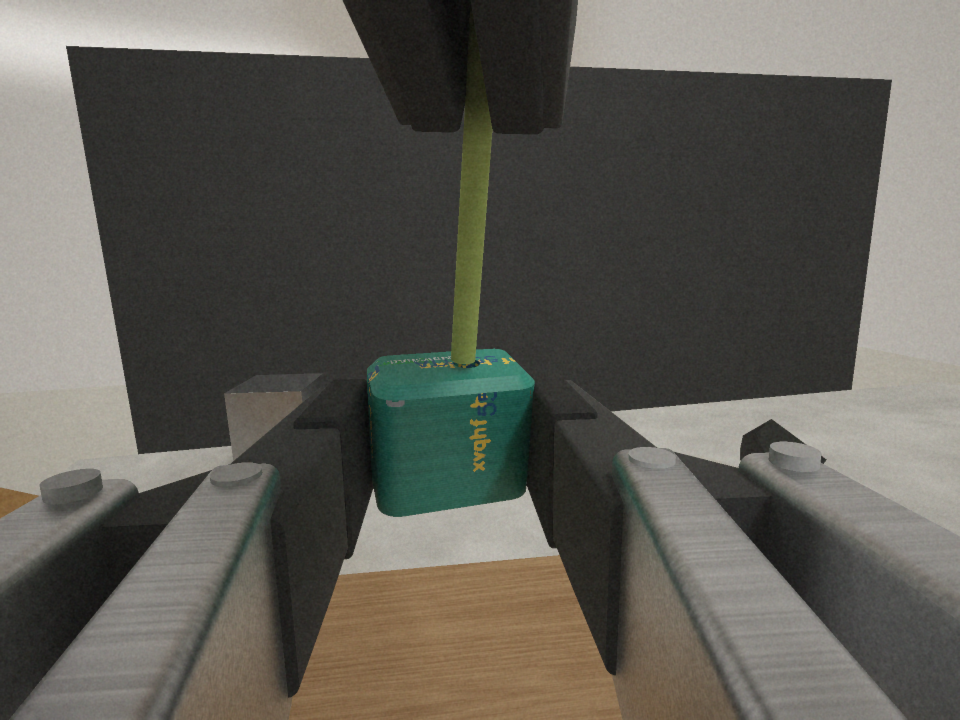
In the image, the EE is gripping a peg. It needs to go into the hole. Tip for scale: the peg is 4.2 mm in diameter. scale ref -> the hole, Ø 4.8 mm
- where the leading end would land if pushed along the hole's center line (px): (462, 369)

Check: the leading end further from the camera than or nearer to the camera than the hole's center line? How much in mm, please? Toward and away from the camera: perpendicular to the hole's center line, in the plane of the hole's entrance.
nearer, 2.9 mm

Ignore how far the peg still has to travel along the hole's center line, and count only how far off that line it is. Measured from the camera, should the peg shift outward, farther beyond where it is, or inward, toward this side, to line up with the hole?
Outward
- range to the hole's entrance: 9.1 cm
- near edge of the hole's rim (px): (466, 368)
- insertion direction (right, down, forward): [-0.04, 0.94, 0.35]
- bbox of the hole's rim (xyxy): [453, 358, 479, 368]
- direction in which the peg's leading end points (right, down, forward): [-0.07, 0.92, 0.37]
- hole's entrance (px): (466, 363)

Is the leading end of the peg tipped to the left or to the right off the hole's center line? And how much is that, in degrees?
left, 2°

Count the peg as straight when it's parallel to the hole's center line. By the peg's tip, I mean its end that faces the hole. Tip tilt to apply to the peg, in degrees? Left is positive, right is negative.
-2°

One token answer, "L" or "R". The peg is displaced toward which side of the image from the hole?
L

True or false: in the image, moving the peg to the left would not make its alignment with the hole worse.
False

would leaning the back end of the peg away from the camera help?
yes
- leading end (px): (463, 359)
